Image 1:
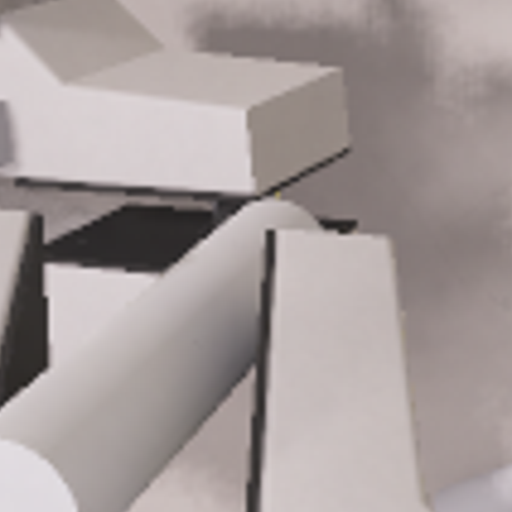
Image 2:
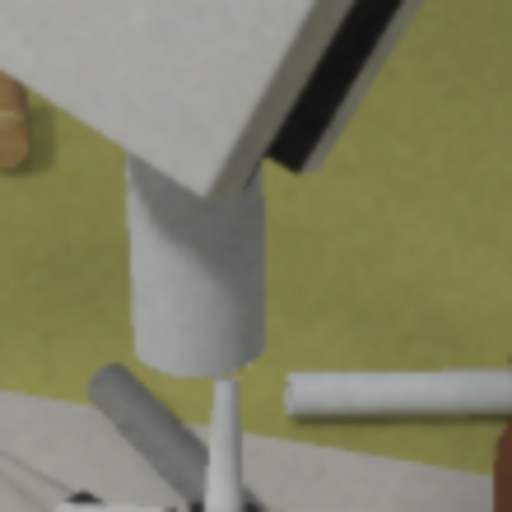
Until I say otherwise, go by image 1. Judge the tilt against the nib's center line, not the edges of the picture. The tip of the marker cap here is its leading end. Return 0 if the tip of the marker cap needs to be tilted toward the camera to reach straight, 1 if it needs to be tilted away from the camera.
1

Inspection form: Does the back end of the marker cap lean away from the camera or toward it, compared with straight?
The back end leans 2° away from the camera.

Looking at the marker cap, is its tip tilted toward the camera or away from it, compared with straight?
toward

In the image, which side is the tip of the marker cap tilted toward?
Right

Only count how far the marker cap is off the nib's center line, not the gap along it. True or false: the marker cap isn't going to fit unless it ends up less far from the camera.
False

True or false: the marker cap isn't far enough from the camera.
True

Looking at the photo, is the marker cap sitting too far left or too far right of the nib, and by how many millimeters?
Too far right, 3.6 mm

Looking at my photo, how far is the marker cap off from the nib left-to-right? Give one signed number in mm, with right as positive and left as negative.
+3.6 mm

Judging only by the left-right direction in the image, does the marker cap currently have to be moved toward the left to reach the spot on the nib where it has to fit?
Yes
